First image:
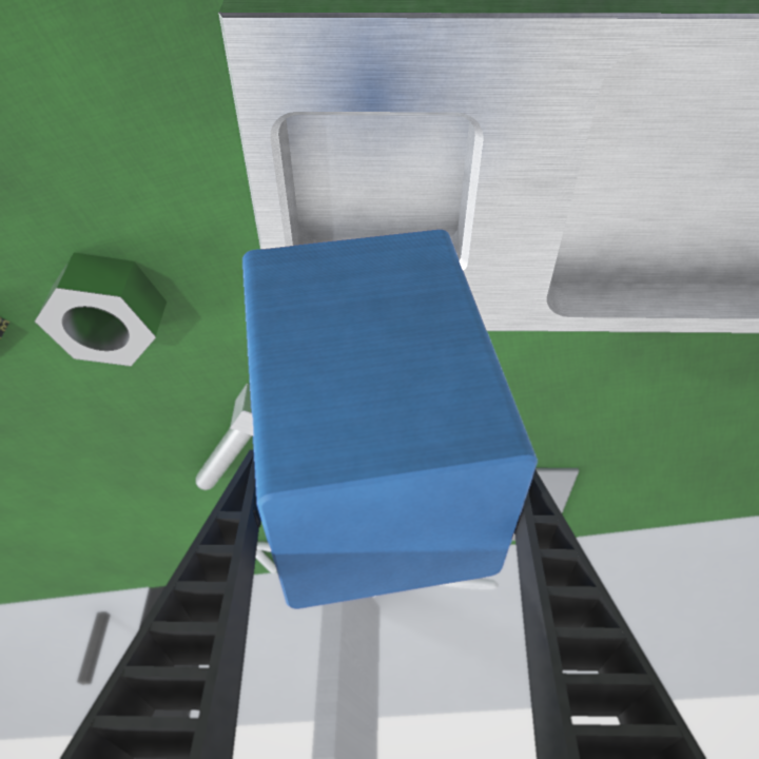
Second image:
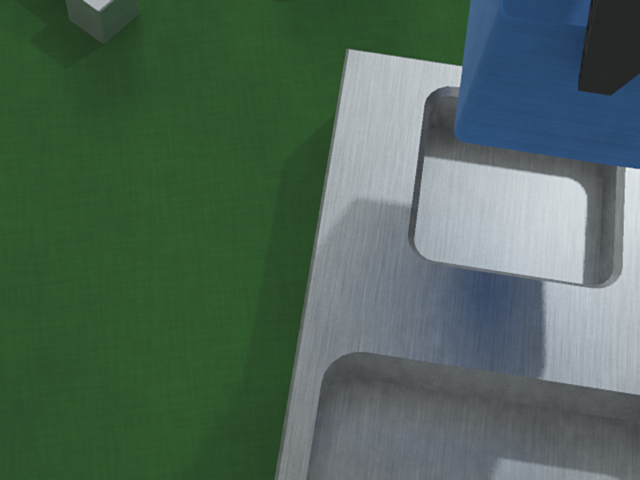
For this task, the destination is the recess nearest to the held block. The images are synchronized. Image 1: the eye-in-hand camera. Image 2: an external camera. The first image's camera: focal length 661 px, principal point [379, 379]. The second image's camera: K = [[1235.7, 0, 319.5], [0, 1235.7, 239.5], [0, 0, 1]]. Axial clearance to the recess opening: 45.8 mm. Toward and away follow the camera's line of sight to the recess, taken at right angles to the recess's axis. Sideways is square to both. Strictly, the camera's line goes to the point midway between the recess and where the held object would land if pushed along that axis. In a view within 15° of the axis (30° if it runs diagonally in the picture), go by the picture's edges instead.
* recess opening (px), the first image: [377, 205]
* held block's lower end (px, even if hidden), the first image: [351, 314]
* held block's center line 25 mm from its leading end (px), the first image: [366, 390]
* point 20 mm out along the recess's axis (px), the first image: [375, 248]
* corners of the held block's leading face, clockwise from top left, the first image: [244, 251], [447, 228], [435, 363], [271, 385]
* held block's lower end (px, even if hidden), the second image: [559, 67]
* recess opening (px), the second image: [520, 183]
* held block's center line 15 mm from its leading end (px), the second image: [574, 39]
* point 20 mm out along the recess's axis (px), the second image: [535, 143]
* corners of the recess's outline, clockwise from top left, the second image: [433, 89], [620, 117], [614, 285], [413, 253]
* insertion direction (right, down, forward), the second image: [-0.06, 0.47, 0.88]
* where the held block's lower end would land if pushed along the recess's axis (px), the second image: [522, 165]
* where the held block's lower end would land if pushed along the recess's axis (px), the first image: [357, 204]

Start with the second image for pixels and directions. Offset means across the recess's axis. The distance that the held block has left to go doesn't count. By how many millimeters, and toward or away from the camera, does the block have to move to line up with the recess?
5.5 mm toward the camera.

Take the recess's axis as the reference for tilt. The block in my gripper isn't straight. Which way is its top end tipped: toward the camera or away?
Toward the camera.

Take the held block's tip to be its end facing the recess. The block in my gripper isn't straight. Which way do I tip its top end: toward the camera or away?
Away from the camera.

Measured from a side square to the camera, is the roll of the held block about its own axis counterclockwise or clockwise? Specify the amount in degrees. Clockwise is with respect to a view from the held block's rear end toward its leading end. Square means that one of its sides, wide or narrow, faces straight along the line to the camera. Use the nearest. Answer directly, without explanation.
19 deg counterclockwise

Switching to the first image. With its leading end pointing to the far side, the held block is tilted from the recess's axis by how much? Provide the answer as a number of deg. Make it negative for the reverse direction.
+1

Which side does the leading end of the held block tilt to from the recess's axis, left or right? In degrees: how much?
11 deg left

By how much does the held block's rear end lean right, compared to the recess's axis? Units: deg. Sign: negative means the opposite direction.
+11
